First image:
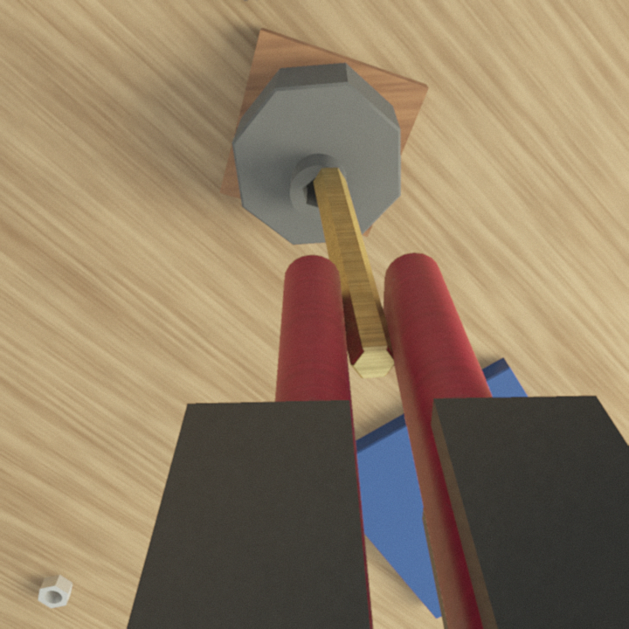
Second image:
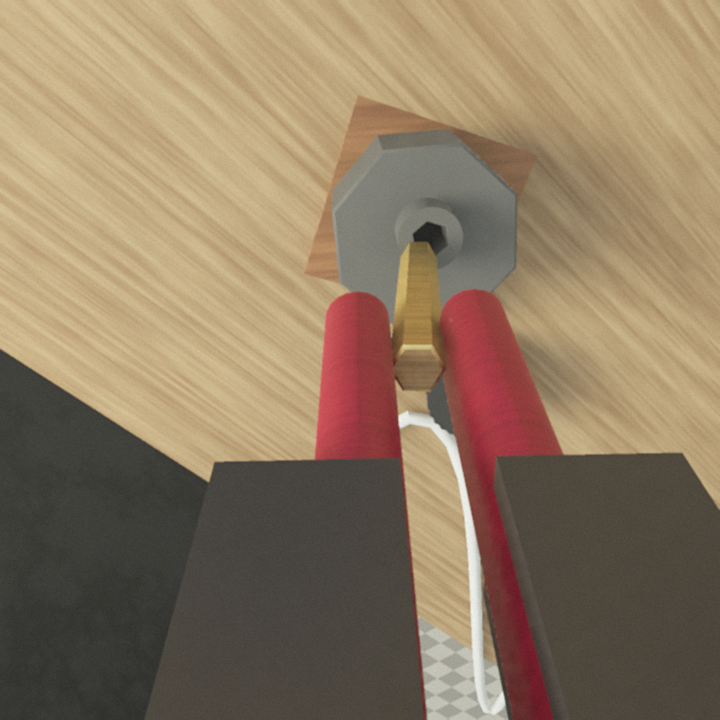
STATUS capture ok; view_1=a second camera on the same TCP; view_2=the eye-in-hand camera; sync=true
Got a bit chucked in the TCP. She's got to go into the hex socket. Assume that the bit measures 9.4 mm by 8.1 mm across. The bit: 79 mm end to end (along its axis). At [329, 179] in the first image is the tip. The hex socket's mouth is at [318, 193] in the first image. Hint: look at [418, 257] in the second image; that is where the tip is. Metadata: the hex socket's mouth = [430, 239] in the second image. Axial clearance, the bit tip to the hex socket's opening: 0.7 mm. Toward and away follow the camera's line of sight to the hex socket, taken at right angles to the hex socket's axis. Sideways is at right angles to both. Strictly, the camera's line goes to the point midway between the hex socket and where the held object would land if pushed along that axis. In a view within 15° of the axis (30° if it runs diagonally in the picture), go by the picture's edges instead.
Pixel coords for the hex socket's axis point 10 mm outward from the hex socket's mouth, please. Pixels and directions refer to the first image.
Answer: [318, 207]

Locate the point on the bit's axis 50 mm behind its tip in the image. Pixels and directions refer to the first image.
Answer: [353, 278]

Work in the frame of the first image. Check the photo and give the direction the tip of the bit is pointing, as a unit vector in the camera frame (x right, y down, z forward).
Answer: [-0.09, -0.62, 0.78]

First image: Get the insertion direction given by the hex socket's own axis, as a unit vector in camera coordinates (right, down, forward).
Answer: [0.01, -0.56, 0.83]

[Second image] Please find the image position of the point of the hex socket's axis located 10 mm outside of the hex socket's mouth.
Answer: [435, 251]

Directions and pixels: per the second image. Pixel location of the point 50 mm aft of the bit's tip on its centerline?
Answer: [417, 315]

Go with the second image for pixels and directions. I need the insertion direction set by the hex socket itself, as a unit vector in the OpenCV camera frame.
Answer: [-0.03, -0.44, 0.90]

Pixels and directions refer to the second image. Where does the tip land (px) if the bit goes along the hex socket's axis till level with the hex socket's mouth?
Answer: [418, 256]

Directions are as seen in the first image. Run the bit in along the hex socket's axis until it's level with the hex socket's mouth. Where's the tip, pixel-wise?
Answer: [329, 178]

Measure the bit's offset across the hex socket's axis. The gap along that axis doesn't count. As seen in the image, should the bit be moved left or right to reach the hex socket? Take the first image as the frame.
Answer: Left

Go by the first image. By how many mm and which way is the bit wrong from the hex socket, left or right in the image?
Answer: 3.1 mm right

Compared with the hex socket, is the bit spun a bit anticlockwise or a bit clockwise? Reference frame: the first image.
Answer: anticlockwise

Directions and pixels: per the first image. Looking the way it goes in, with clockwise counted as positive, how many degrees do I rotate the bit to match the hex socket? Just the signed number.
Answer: +19

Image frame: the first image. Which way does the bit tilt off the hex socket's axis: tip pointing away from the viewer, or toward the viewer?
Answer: Toward

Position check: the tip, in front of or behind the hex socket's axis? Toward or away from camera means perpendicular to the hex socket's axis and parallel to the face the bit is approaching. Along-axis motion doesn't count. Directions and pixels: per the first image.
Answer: In front

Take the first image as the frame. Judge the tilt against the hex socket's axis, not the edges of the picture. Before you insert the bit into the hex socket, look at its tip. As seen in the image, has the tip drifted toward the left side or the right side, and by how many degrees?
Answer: The left side, 6 degrees

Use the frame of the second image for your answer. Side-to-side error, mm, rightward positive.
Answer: -4.5 mm

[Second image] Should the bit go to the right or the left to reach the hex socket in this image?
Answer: The right
